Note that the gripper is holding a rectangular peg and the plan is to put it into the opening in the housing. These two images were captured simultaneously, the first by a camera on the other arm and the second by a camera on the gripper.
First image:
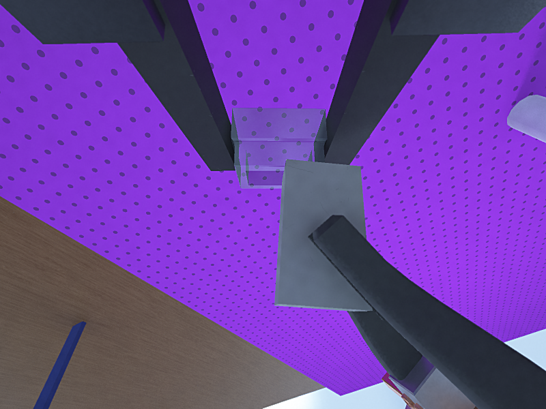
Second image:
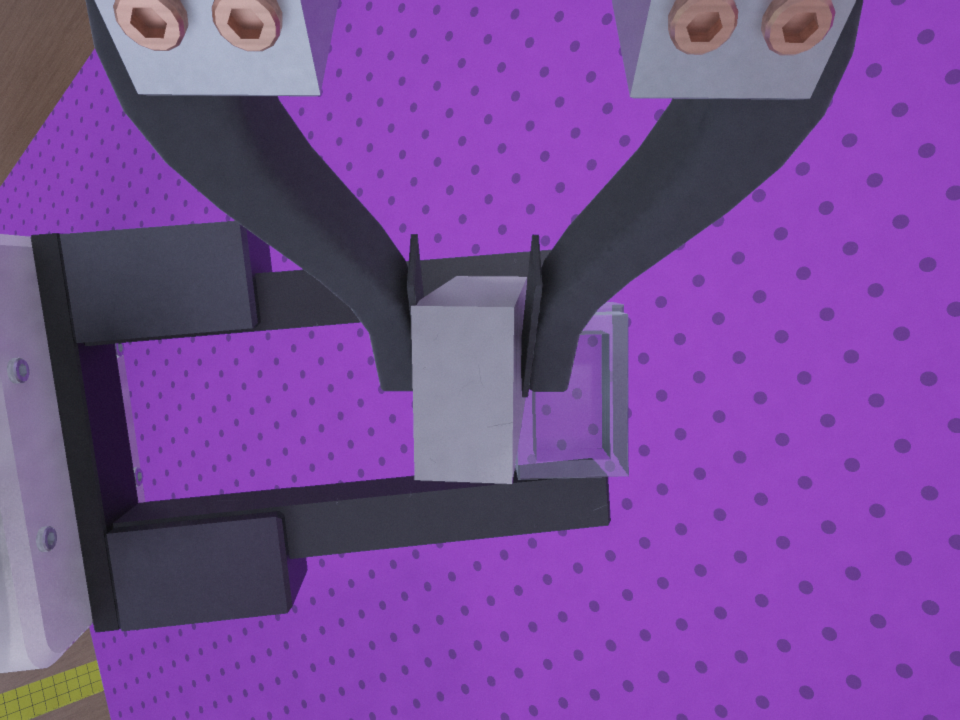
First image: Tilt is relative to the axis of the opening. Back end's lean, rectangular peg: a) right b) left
b
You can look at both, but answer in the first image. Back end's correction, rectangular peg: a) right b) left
a
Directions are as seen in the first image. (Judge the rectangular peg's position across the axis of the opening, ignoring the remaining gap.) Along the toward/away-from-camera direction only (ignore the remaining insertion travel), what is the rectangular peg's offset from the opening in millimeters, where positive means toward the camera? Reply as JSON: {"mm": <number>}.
{"mm": 15.3}
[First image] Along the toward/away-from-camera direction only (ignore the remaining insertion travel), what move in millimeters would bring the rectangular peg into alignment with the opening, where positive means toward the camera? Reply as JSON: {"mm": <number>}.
{"mm": -15.3}
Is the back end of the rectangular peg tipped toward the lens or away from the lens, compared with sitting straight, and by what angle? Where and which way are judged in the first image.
Toward the lens, 7°
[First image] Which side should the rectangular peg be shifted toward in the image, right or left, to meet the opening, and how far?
Left, 16.1 mm
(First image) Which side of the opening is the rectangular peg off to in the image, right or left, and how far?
Right, 16.1 mm
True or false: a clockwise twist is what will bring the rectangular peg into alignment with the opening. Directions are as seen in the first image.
False
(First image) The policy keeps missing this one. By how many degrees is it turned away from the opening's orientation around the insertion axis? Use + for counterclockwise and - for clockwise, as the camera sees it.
-2°
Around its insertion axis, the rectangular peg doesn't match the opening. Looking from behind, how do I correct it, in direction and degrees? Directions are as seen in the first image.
Counter-clockwise by 2°
